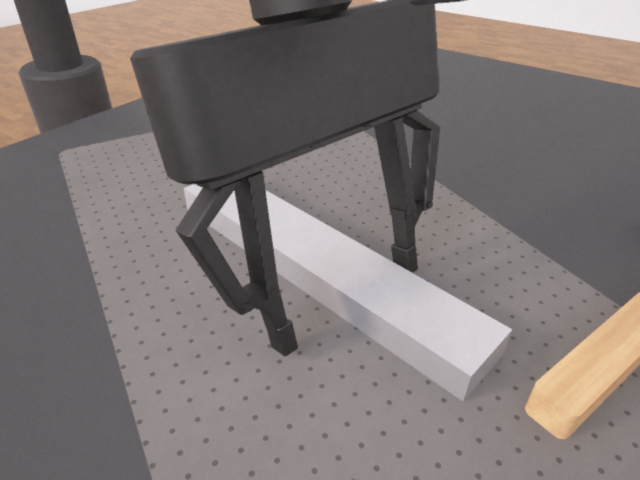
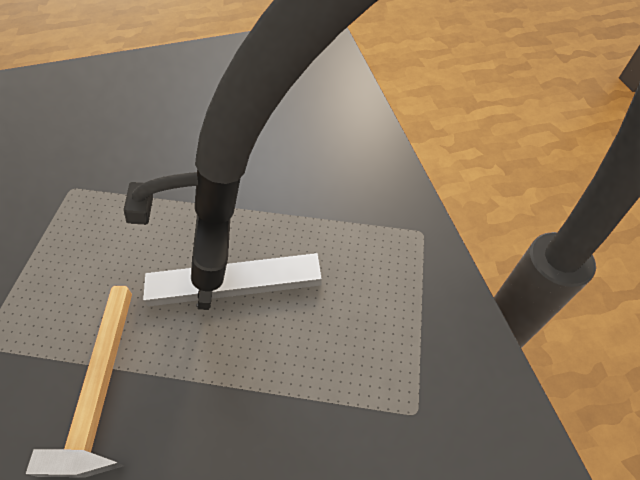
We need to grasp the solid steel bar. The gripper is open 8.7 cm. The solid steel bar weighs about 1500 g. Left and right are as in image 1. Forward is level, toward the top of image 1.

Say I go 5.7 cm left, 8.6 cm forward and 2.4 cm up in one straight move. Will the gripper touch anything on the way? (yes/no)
no
